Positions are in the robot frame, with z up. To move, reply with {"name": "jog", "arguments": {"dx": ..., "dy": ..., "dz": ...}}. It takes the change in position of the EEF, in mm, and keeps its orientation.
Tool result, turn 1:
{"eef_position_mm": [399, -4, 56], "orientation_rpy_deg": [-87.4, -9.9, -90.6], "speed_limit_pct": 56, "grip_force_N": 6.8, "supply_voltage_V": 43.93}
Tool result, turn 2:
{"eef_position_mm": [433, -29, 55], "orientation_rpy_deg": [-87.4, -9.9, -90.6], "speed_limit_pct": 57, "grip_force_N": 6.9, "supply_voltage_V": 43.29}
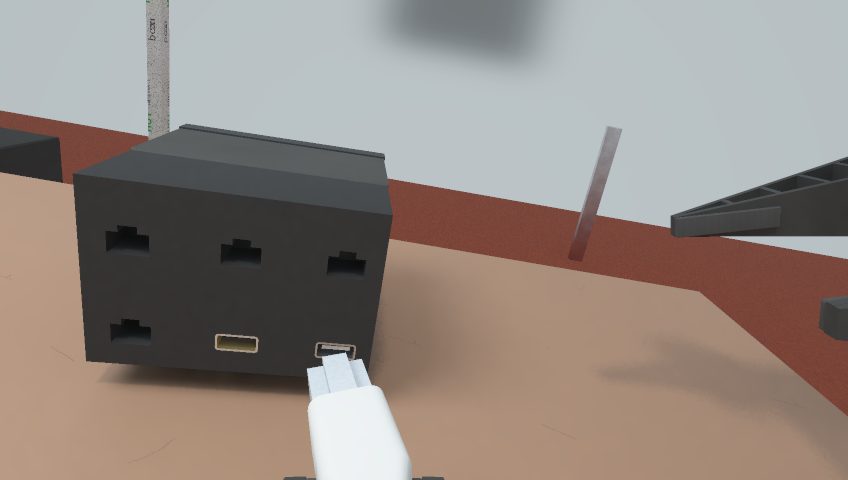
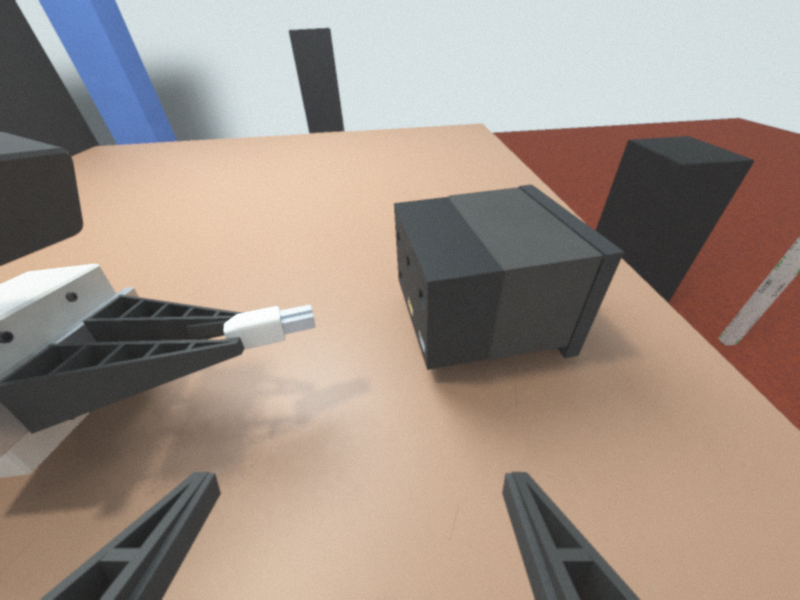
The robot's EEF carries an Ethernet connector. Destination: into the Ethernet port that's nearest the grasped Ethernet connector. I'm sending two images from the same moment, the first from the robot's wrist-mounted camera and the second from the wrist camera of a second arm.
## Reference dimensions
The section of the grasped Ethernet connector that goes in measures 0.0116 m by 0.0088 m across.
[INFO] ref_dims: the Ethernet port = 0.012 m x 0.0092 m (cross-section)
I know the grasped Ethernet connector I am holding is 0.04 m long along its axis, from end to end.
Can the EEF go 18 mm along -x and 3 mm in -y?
{"name": "jog", "arguments": {"dx": -18, "dy": -3, "dz": 0}}
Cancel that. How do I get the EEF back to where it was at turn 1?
{"name": "jog", "arguments": {"dx": -34, "dy": 25, "dz": 1}}
